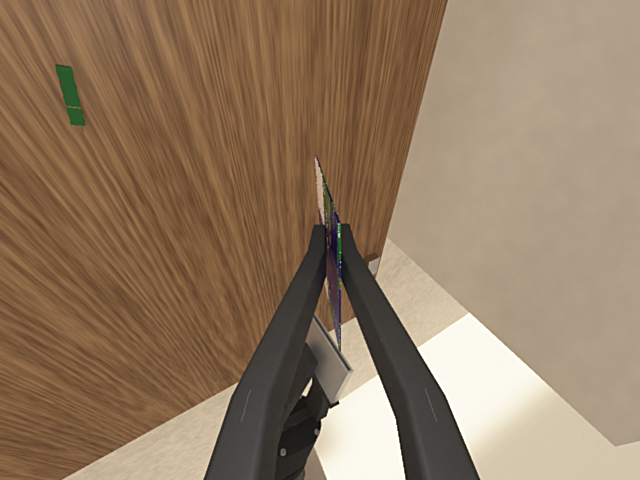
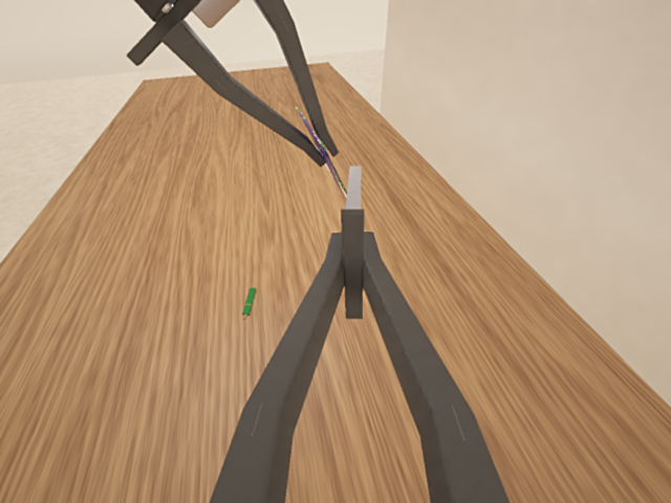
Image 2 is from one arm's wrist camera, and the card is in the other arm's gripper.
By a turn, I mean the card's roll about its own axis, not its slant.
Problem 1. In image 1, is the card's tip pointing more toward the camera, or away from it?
away
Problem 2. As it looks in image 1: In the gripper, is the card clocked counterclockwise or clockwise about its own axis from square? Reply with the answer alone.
counterclockwise
